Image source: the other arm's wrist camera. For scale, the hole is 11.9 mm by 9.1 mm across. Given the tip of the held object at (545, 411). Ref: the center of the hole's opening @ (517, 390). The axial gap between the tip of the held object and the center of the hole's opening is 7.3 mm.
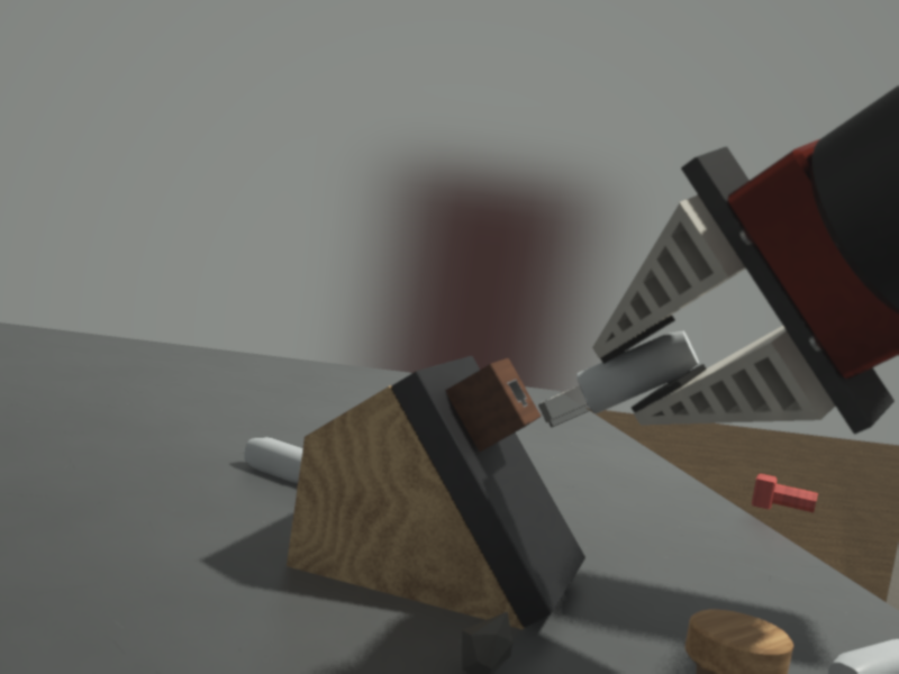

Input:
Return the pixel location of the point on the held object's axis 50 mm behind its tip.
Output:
(686, 349)

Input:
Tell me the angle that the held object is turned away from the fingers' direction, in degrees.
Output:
29.2°

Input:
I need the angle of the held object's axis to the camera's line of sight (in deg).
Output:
77.7°

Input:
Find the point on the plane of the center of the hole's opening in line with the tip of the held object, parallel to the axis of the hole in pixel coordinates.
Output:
(526, 422)

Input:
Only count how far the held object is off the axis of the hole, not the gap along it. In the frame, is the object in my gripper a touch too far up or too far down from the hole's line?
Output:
down

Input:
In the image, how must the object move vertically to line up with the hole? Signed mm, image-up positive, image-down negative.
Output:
+11 mm

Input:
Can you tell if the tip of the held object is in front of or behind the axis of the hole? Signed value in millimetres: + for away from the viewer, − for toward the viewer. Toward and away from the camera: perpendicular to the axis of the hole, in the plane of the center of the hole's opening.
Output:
-10

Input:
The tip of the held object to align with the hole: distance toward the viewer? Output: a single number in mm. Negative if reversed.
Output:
-10

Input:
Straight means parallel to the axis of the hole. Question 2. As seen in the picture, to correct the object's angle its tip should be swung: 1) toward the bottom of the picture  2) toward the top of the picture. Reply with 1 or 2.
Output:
1

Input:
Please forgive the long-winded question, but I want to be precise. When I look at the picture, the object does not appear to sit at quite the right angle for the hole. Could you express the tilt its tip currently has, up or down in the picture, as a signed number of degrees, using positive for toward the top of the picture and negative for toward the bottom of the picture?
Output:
+5.1°

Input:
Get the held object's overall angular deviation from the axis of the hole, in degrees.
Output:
5.3°
